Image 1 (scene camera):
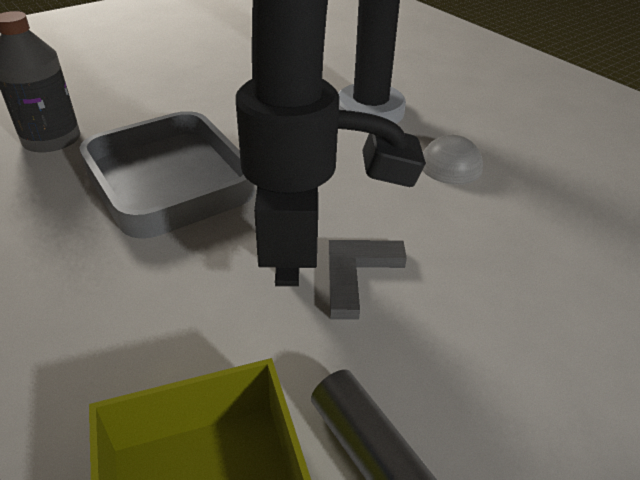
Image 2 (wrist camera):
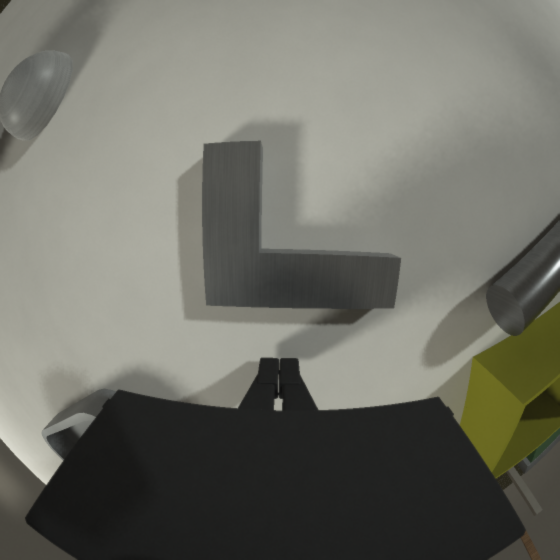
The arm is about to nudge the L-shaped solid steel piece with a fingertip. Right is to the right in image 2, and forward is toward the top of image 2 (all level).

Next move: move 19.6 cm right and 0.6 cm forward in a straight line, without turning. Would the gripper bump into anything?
Yes.
